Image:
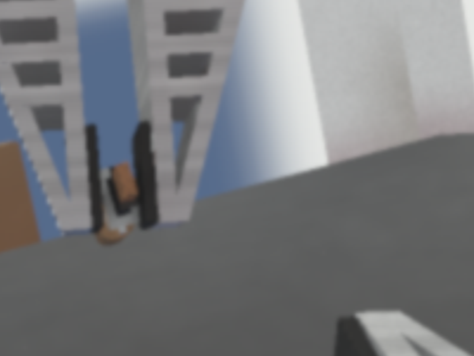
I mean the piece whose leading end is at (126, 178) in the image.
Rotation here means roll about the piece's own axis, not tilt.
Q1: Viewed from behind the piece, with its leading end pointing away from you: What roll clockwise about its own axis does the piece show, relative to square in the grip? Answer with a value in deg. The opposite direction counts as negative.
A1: 12
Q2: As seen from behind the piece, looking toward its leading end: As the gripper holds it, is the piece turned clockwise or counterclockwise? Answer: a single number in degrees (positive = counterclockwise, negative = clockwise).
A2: -12
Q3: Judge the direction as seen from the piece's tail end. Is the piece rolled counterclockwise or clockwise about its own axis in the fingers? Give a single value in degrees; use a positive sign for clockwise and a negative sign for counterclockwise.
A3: 12
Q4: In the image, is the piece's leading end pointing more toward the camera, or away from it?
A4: toward
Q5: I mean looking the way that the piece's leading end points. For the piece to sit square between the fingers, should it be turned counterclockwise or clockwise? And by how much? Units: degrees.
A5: counterclockwise, 12°
